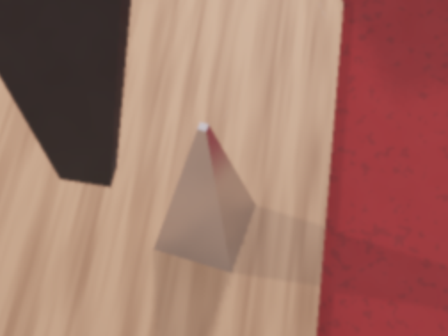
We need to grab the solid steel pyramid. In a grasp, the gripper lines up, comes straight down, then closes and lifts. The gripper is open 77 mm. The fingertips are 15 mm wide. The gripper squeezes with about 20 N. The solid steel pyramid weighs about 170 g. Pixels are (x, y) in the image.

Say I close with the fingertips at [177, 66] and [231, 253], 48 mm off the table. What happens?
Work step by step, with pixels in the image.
Way in: clear.
The fingers overlap it by 16 mm from their tips.
Width at the pads: 12 mm
Once gripped, the pads press on it about 15° from head-on.
Weight: about 170 g
Center of mass: [204, 202], 0 mm horizontally from the middle of where it's gripped
The pads can hold that.
Answer: It's held firmly, and lifts cleanly.
